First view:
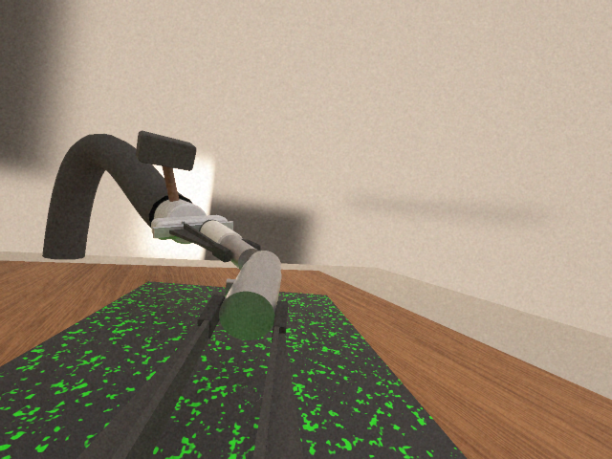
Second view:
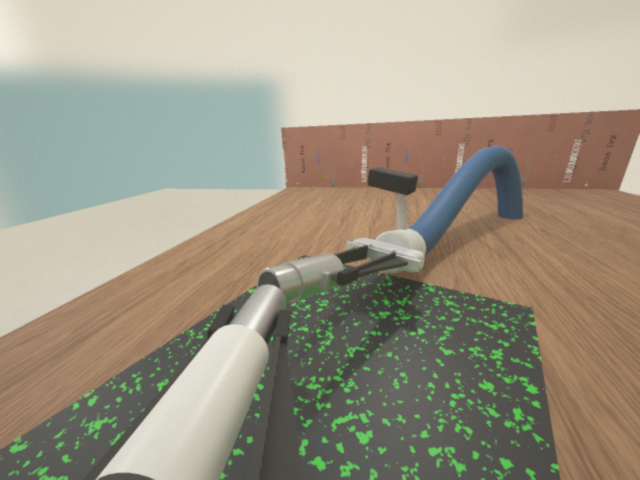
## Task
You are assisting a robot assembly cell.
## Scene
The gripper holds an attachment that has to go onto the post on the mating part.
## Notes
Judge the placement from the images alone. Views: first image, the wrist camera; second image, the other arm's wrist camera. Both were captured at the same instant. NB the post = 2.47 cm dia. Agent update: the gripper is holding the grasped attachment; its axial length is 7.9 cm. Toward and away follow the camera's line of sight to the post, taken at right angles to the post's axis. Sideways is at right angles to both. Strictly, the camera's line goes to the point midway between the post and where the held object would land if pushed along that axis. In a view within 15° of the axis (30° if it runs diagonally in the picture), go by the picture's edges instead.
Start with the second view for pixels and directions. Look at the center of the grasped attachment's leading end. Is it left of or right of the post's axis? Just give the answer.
Left

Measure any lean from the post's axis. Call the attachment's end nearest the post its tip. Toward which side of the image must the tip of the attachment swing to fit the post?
Right

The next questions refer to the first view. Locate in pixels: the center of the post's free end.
(250, 260)

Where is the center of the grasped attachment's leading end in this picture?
(264, 266)

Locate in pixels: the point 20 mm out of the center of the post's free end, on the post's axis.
(259, 267)

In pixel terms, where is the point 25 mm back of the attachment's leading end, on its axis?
(260, 278)

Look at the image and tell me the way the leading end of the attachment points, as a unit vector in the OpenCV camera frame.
[-0.02, -0.25, 0.97]

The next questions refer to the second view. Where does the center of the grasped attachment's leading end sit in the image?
(268, 288)

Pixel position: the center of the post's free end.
(269, 300)

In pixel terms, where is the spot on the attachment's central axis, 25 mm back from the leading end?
(291, 281)

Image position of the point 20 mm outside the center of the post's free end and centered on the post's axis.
(276, 288)

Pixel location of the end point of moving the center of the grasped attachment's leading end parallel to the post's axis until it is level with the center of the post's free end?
(261, 299)

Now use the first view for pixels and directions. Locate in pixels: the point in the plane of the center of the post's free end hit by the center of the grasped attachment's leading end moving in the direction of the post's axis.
(255, 259)
